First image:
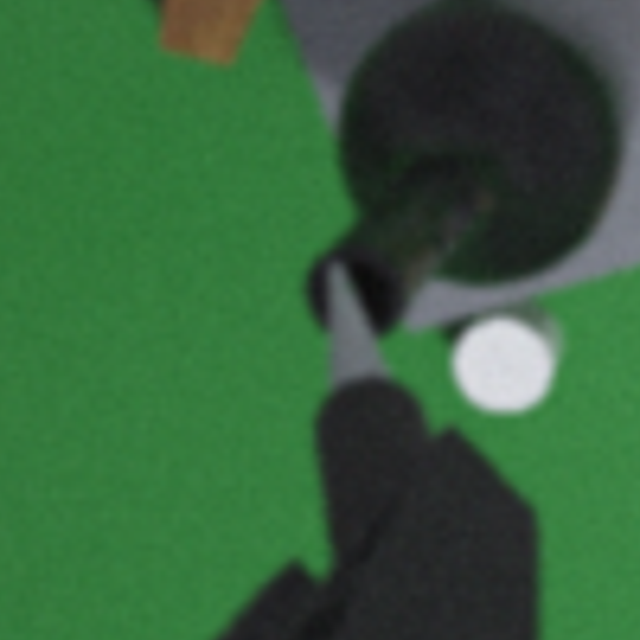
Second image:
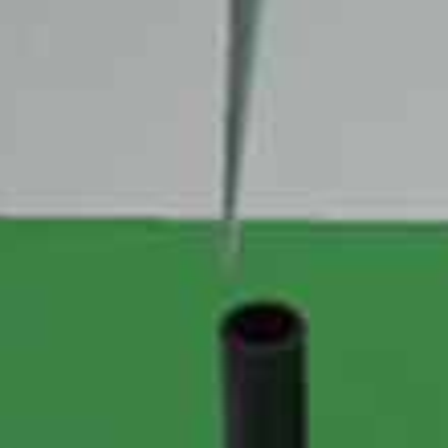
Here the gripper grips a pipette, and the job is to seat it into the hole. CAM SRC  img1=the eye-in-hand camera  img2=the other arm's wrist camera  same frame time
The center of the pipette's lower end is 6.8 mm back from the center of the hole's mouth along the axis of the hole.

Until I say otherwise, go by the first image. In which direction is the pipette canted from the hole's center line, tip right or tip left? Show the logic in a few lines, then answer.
Tip at (334, 268)
50 mm back along its center line: (371, 431)
If it were straight, that would be at (179, 436)
The difference has a component of 185.3 px right
At about 13.38 px/mm, that's 185.3 / 13.38 = 13.8 mm
Its rear end leans asin(13.8 / 50) = 16° that way, so its tip points left
Answer: left

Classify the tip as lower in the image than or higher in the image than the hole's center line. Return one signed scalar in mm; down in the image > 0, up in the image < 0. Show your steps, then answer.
Tip at (334, 268), hole at (354, 295)
Gap along the axis ≈ 6.8 mm
Pushed straight in, it lands at (350, 252)
Its miss has a component of 43.2 px up in the image
Scale that way ≈ 9.49 px/mm
Offset = 43.2 / 9.49 = 4.6 mm
Answer: -4.6

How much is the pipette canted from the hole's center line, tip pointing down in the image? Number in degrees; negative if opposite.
0
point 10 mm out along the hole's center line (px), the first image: (332, 321)
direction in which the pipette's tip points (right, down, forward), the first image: [-0.26, -0.33, 0.91]
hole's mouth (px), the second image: (262, 325)
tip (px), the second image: (224, 271)
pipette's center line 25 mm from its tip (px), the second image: (241, 66)
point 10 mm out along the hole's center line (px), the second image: (260, 255)
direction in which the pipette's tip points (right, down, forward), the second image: [-0.09, 0.98, 0.19]
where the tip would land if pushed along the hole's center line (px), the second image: (226, 318)

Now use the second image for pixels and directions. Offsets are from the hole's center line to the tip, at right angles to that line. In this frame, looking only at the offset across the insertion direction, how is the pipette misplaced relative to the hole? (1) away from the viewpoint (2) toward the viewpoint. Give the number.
1

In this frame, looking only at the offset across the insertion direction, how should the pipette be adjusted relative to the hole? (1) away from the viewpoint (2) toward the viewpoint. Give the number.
2
